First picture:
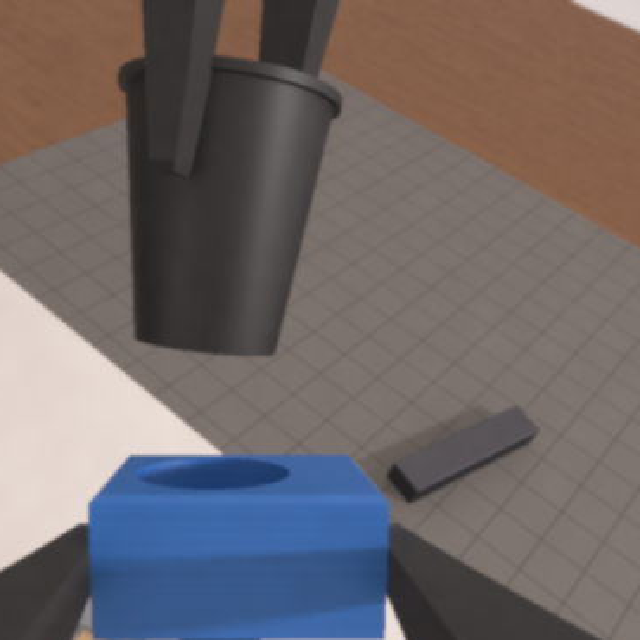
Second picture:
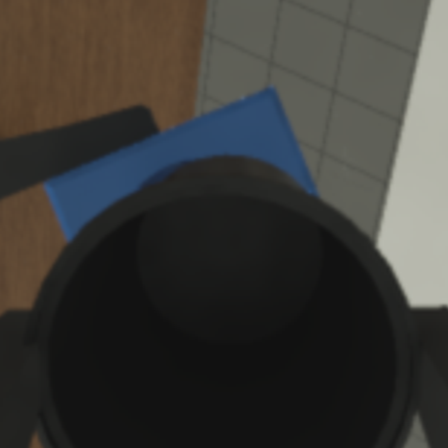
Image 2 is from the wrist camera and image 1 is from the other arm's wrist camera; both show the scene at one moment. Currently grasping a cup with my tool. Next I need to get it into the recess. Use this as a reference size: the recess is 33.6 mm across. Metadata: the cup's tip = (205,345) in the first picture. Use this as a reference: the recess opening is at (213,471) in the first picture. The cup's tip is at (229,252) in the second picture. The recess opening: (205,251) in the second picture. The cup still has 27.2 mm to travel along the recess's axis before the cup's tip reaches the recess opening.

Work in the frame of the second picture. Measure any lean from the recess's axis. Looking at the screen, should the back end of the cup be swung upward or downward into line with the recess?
upward

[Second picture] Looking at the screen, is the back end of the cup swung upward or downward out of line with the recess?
downward

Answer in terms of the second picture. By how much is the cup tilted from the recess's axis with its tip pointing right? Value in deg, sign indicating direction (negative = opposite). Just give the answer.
1

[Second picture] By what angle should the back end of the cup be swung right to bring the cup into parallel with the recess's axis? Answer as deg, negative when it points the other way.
1

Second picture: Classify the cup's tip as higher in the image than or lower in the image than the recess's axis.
higher

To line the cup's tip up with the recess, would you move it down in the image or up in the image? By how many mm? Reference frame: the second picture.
3.6 mm down

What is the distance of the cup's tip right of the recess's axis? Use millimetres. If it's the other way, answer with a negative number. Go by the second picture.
4.1

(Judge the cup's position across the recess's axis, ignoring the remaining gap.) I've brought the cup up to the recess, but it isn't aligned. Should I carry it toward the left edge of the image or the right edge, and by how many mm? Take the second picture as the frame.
The left edge, 4.1 mm
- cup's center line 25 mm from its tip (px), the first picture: (217,227)
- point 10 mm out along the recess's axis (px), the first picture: (212,426)
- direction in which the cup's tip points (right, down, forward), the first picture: [-0.11, 0.97, 0.22]
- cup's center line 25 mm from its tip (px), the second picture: (225,300)
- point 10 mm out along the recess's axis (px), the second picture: (204,259)
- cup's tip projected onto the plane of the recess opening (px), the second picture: (228,231)
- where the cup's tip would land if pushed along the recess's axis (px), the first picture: (206,467)

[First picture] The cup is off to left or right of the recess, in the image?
Left

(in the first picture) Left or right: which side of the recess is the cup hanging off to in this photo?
left

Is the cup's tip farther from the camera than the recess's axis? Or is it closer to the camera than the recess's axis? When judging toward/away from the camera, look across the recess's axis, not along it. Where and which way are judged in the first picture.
farther
